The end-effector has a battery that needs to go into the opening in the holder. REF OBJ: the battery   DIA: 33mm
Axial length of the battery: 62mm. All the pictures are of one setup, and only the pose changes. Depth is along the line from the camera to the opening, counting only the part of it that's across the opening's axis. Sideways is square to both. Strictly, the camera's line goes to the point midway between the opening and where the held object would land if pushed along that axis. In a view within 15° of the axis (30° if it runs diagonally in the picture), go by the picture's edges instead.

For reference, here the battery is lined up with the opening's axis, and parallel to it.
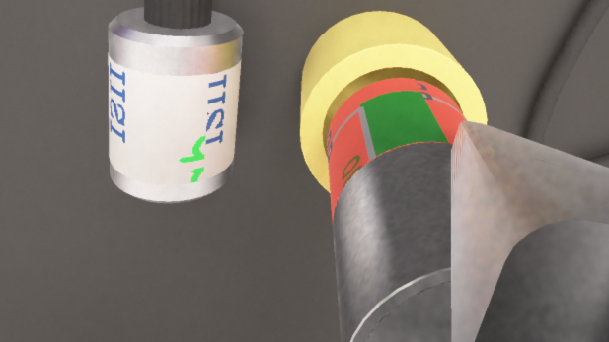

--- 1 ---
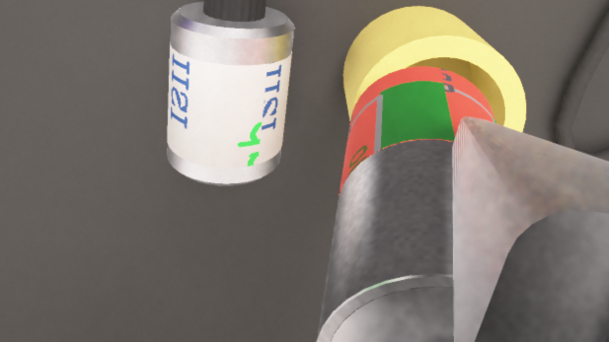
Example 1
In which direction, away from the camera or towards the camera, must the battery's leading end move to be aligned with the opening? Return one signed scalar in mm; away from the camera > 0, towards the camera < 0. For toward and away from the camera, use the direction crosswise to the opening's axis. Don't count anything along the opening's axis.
7.2
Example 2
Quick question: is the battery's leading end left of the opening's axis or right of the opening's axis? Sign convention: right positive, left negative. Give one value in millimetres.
-5.1
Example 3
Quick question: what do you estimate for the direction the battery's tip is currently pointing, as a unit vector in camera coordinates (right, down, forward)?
[0.15, -0.37, 0.91]

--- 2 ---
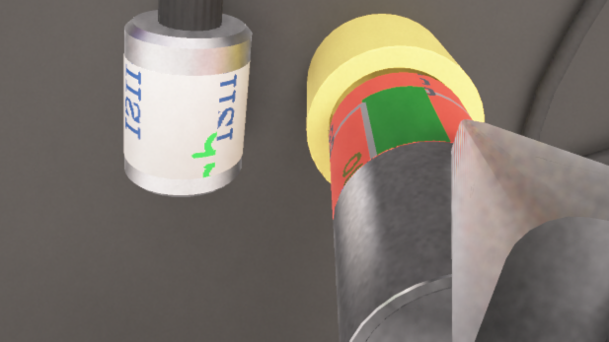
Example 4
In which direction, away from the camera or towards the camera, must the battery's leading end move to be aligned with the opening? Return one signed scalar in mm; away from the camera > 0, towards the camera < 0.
4.0
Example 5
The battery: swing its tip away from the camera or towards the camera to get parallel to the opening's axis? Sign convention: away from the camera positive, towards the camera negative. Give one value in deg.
2
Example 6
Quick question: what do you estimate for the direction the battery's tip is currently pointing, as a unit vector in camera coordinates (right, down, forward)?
[0.01, -0.34, 0.94]

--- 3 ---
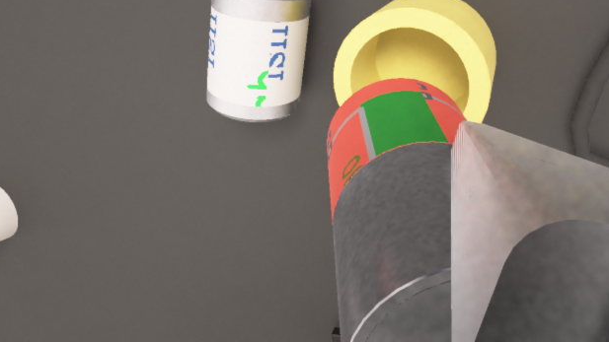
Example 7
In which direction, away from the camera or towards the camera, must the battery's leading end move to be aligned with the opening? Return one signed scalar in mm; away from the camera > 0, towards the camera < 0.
-1.7
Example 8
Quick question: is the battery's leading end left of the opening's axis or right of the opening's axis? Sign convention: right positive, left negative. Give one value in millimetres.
5.2
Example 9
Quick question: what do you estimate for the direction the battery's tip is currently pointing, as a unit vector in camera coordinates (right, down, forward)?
[0.00, -0.31, 0.95]

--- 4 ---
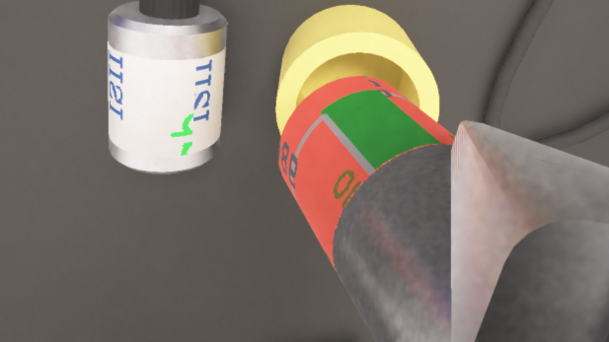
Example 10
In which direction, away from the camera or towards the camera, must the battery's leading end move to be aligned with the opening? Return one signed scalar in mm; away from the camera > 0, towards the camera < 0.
4.6
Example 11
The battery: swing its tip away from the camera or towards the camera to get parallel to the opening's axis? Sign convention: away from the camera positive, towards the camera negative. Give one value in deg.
7
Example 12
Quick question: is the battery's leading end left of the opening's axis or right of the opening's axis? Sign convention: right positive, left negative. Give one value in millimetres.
-4.2
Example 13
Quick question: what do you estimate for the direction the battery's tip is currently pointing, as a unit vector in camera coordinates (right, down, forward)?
[-0.34, -0.34, 0.88]

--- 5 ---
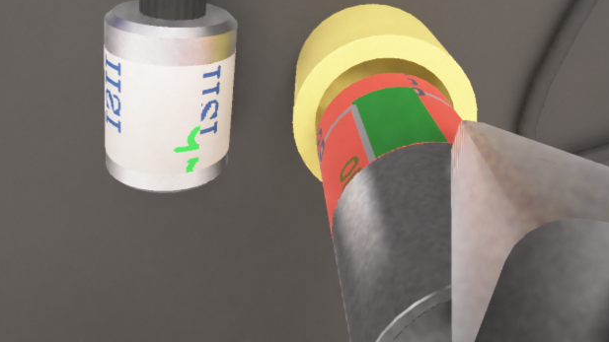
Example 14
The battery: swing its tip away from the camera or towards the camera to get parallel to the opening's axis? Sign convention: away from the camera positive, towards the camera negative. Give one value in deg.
3
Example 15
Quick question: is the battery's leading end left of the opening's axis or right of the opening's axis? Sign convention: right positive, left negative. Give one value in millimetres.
-0.7
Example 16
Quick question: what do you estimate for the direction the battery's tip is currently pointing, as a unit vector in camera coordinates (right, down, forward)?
[-0.07, -0.34, 0.94]
